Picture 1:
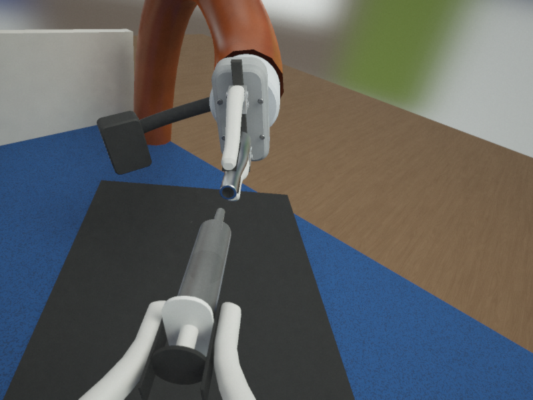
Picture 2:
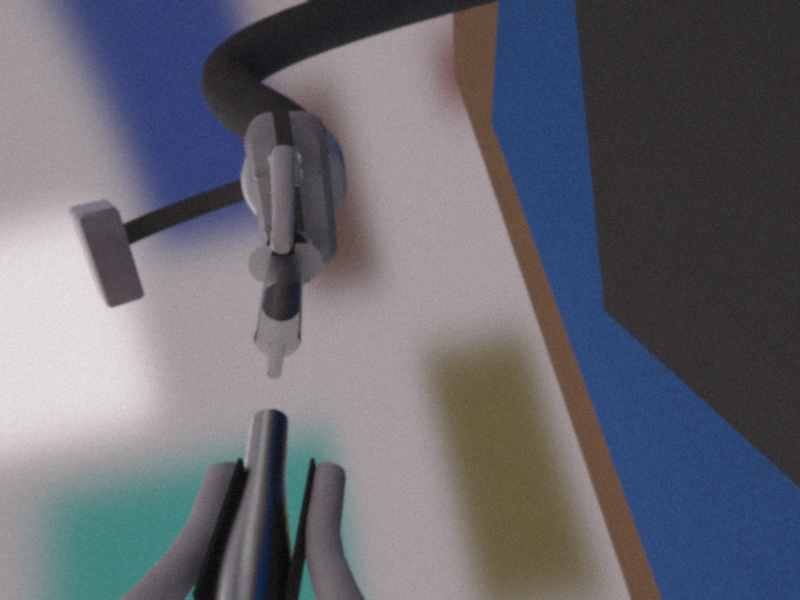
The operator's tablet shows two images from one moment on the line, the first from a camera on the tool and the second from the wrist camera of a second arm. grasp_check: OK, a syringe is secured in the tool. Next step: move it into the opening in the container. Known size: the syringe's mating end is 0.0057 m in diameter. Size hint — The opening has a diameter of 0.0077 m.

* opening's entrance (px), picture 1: [228, 192]
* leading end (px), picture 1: [220, 211]
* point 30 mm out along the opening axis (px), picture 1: [221, 220]
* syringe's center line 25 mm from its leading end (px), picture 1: [213, 238]
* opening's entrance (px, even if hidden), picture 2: [270, 421]
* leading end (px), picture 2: [274, 373]
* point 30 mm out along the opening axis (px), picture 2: [276, 360]
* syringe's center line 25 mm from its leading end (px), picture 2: [278, 331]
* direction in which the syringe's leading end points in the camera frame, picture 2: [0.13, 0.52, -0.85]
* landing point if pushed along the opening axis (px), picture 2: [269, 418]
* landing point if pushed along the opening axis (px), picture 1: [225, 192]
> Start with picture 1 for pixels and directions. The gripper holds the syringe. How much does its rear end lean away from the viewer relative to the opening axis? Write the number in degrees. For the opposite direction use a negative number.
0
